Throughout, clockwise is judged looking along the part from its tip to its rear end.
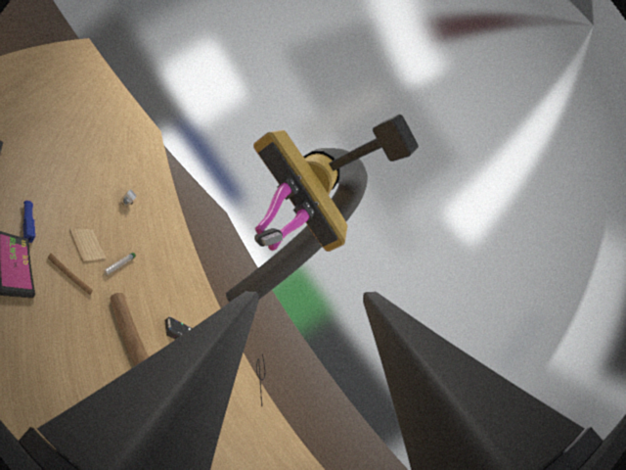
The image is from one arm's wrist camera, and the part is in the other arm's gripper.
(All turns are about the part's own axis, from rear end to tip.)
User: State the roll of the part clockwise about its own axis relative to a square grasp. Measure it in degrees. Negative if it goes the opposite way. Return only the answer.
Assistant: 18

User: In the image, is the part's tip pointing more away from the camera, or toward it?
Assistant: toward
